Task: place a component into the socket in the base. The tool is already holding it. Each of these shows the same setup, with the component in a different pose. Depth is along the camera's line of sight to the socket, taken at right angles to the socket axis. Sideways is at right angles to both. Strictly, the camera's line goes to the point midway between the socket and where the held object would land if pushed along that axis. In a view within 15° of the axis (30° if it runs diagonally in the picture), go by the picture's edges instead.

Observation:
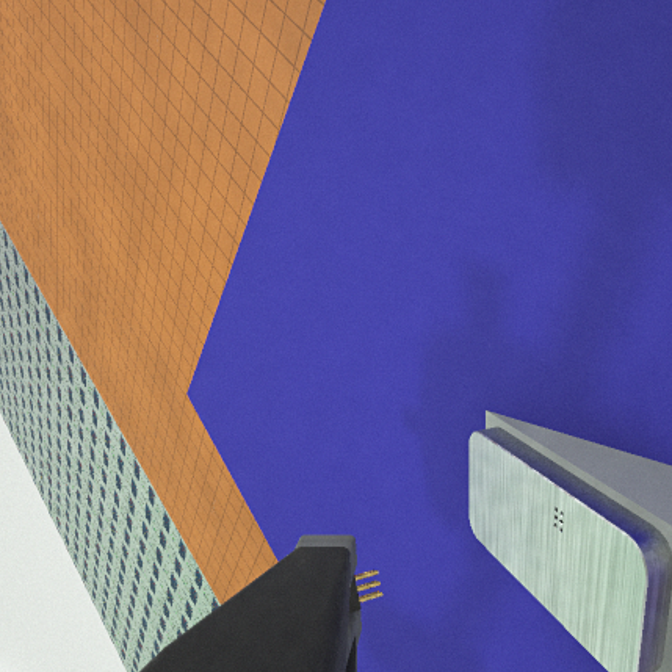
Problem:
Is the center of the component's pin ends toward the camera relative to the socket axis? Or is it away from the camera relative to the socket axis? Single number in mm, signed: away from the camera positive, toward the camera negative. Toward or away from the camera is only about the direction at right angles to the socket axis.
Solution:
-1.5

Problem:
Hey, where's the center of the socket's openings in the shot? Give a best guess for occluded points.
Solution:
(558, 519)

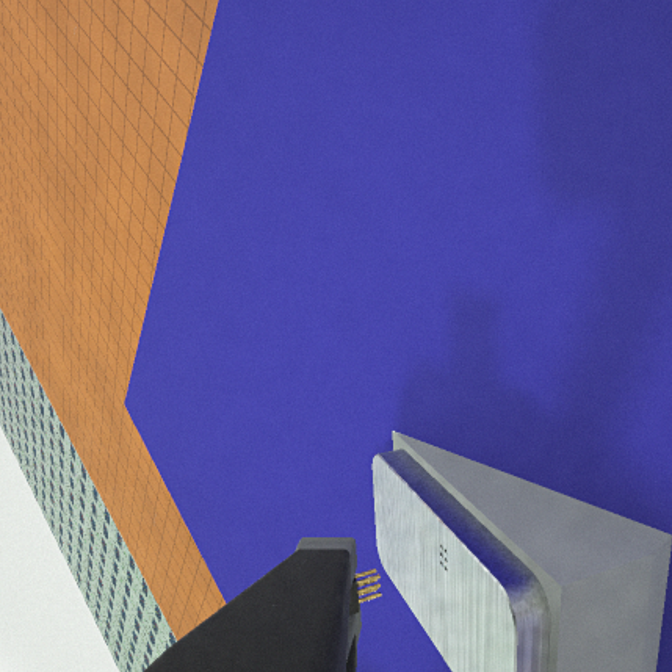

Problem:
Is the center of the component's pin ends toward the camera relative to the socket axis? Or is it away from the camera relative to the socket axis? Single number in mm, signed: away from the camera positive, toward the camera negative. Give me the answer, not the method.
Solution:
-1.6

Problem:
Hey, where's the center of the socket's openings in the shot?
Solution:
(443, 557)

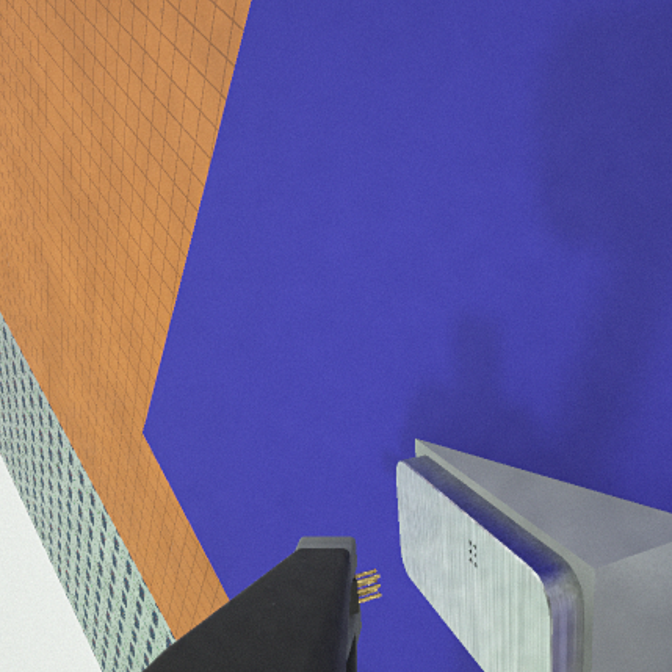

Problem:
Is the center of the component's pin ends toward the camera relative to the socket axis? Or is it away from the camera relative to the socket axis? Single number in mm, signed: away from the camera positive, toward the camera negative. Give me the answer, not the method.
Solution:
0.0

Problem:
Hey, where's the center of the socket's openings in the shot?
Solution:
(472, 553)

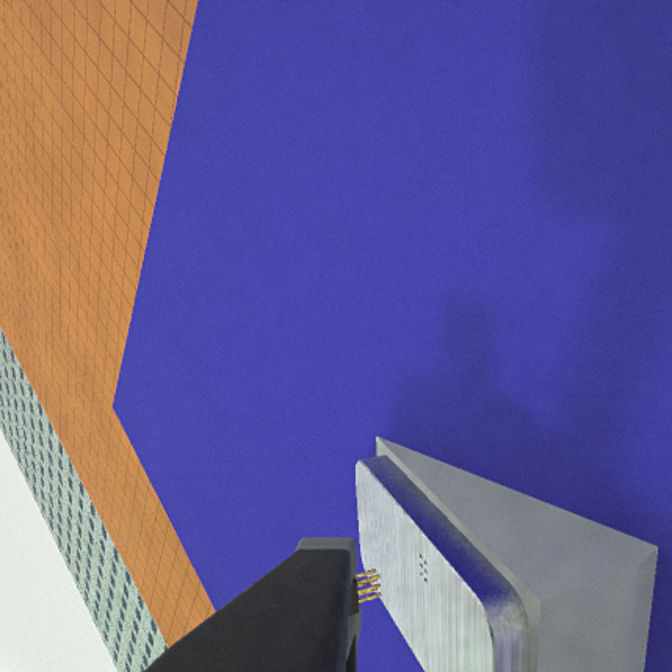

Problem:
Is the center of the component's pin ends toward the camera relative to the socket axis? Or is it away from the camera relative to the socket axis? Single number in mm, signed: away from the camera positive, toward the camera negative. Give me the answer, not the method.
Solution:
0.0

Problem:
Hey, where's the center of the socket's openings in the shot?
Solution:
(423, 568)

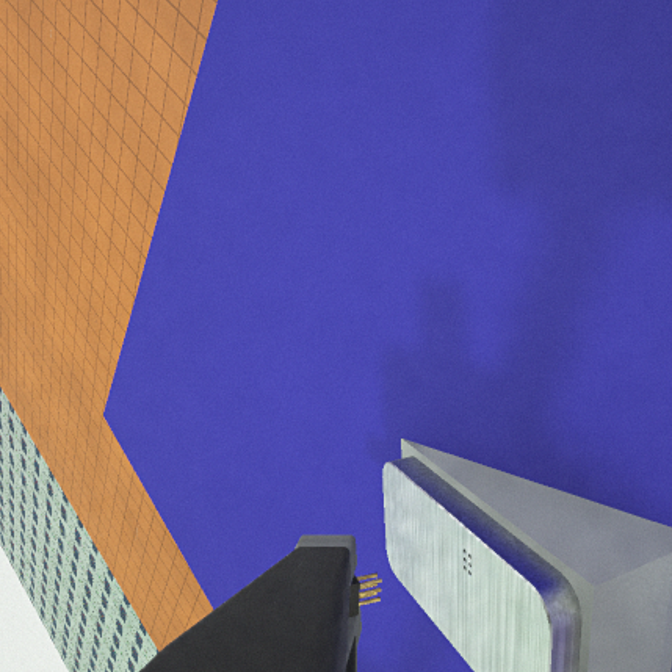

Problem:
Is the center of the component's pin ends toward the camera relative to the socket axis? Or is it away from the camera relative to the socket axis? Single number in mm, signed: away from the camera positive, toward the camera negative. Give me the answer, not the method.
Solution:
-1.1

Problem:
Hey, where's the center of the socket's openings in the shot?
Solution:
(467, 562)

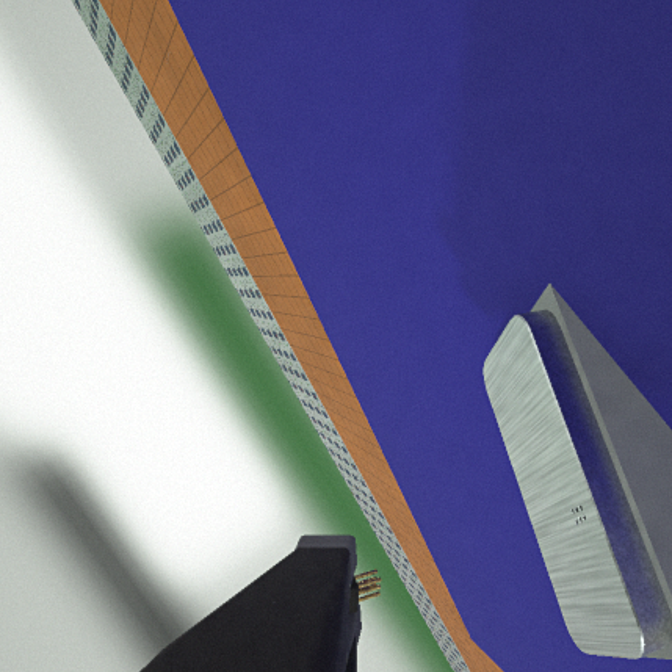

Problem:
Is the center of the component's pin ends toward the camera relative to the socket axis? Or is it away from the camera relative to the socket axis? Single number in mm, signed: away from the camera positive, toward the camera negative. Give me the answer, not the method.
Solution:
+11.9

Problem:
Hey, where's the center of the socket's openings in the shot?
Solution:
(578, 514)

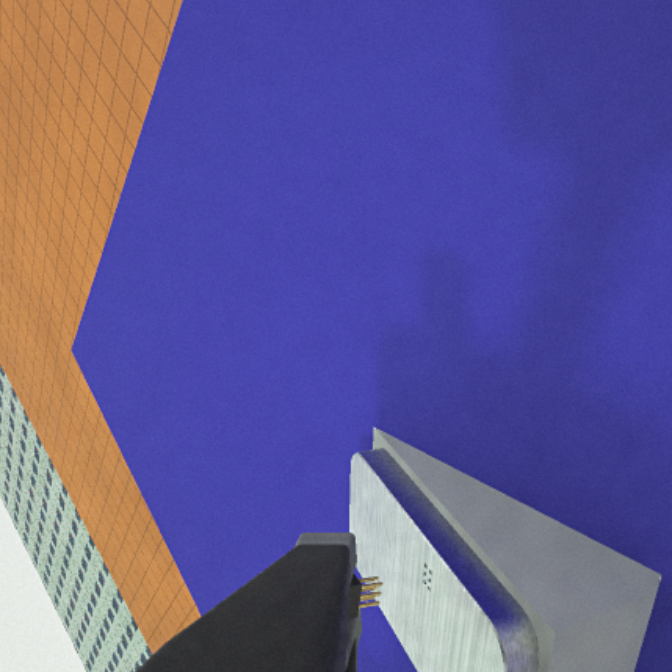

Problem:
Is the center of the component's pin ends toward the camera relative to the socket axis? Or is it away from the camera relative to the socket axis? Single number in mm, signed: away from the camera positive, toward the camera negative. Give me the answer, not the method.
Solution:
+1.7

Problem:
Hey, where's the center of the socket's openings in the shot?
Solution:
(427, 577)

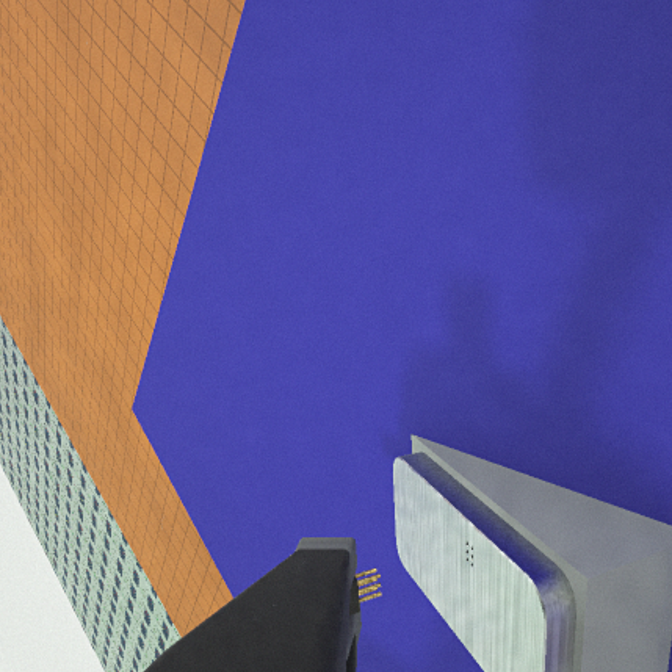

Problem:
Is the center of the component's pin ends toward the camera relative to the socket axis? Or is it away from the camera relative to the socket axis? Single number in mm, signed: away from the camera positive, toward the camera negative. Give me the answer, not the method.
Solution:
-7.1

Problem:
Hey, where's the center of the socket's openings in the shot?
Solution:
(469, 554)
